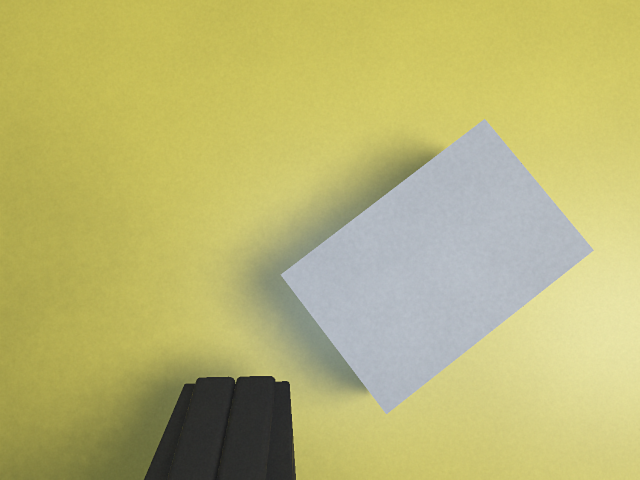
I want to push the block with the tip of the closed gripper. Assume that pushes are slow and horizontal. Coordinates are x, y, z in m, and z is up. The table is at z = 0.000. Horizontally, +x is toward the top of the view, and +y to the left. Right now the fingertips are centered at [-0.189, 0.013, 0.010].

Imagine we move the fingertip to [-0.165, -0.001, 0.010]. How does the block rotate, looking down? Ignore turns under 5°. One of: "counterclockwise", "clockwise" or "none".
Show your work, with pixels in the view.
The push goes from [243, 438] to [326, 293].
In the view, it goes mostly up.
The center of mass is at [425, 266].
The push's line passes left of the center of mass.
Pushing up, left of the center of mass, turns it clockwise.
Answer: clockwise
